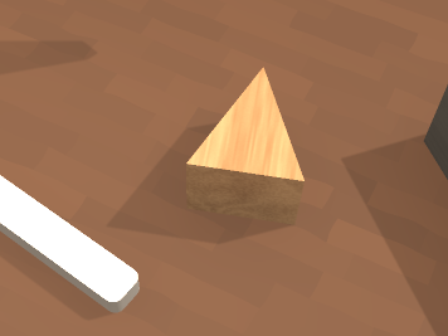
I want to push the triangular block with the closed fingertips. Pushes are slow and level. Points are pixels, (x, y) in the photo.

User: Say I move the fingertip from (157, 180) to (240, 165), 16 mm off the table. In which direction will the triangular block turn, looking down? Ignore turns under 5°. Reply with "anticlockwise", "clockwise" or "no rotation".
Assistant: anticlockwise
